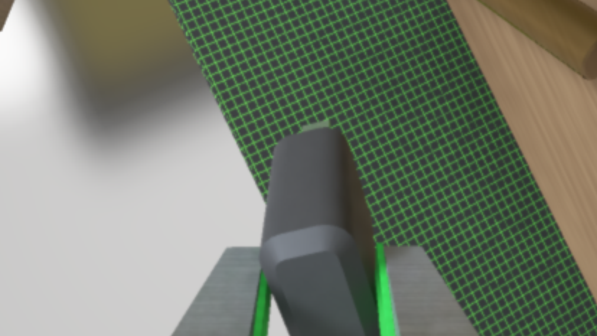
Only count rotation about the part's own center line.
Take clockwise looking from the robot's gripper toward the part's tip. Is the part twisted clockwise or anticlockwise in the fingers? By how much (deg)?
anticlockwise, 16°
